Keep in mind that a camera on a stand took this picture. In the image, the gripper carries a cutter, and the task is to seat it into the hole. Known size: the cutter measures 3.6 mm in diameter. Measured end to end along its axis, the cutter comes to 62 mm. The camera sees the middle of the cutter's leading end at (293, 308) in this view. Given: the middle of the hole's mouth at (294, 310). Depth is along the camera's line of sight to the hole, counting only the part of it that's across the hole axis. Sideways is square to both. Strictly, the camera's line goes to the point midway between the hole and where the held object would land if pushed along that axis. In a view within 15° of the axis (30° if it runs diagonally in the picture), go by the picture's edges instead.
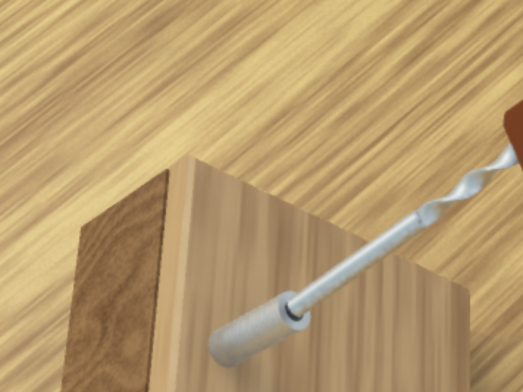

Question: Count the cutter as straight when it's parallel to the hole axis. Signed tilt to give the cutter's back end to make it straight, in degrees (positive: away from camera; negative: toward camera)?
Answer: -19°
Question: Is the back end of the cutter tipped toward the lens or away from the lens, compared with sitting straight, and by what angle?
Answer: Away from the lens, 19°
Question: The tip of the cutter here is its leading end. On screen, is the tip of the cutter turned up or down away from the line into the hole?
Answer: down
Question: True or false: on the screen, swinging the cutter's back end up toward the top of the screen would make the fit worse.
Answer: True
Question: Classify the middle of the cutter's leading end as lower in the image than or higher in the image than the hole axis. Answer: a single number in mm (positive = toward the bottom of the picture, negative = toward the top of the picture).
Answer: -0.3
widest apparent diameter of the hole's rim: 23 px
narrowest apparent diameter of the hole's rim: 16 px
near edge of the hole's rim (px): (287, 314)
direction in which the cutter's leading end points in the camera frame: [-0.77, 0.52, 0.38]
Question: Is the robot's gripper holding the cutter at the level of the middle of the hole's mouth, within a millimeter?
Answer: yes
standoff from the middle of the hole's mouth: 0.6 mm
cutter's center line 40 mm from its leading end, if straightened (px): (461, 217)
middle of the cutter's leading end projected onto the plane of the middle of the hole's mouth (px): (290, 310)
